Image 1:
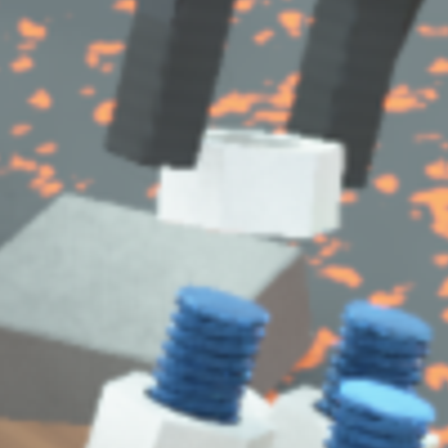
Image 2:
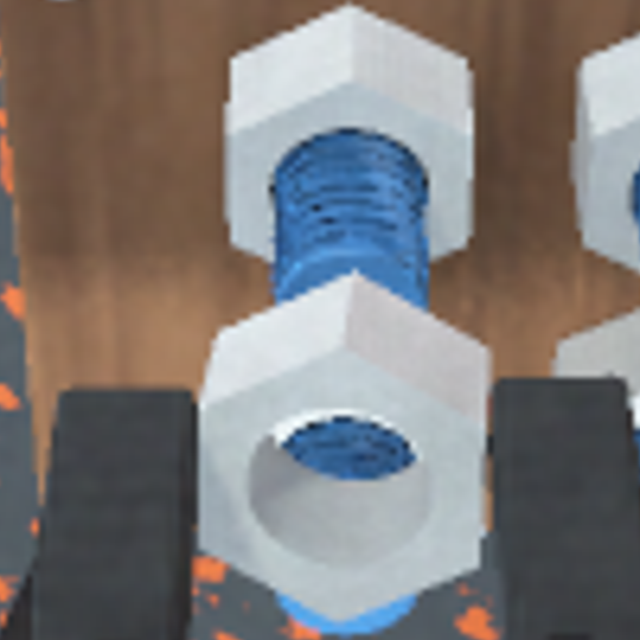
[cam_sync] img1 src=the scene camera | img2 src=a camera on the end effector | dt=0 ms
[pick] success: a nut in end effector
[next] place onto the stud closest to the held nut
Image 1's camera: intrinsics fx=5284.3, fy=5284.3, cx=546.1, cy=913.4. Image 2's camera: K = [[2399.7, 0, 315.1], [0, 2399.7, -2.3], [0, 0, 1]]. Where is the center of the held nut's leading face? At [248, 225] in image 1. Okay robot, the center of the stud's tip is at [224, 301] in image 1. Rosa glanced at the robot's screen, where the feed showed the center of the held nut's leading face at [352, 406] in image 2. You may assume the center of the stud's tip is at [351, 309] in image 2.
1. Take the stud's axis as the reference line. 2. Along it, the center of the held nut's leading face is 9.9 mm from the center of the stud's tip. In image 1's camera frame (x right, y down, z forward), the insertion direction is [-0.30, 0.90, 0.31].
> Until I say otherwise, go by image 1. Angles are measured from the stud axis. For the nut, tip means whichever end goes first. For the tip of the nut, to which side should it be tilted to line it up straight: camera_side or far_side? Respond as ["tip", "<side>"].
["tip", "far_side"]
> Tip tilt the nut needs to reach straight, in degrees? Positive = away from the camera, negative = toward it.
+5°
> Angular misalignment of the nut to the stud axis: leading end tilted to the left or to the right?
right
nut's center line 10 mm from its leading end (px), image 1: [253, 142]
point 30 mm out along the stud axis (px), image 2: [356, 630]
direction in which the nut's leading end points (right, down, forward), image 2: [0.10, -0.39, 0.92]
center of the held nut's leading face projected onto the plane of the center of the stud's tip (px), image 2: [351, 310]
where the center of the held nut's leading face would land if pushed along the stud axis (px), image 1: [224, 301]
